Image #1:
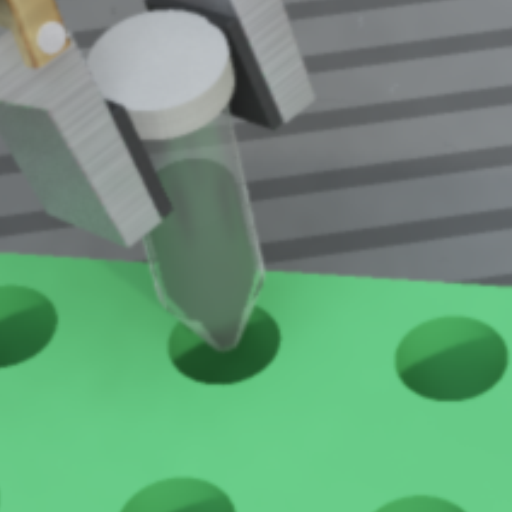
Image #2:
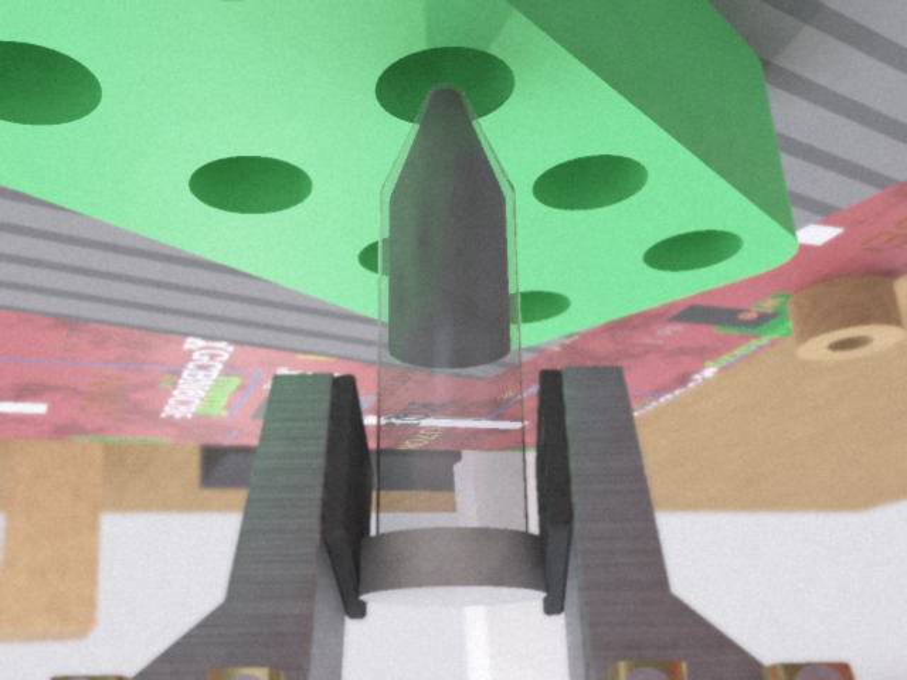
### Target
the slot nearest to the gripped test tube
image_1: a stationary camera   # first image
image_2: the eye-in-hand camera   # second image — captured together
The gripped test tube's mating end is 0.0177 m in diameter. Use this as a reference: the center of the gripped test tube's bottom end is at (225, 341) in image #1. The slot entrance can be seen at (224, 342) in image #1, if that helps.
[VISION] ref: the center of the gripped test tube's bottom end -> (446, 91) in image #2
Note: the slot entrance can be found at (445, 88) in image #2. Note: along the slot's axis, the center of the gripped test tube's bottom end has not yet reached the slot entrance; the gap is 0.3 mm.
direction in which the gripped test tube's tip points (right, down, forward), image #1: [0.08, 0.70, 0.71]
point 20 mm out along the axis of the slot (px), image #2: (456, 222)
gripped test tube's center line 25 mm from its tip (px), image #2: (448, 260)
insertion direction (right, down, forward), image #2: [-0.08, -0.94, 0.34]
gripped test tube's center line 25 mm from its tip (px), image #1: (201, 242)
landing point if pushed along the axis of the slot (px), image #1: (225, 342)
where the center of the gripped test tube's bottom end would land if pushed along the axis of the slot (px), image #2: (445, 89)
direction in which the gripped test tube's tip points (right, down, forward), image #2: [-0.02, -0.94, 0.34]
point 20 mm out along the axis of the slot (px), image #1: (211, 260)
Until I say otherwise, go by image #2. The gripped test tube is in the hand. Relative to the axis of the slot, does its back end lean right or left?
left
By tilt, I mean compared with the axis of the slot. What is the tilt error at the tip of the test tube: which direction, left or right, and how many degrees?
Right, 3.6°
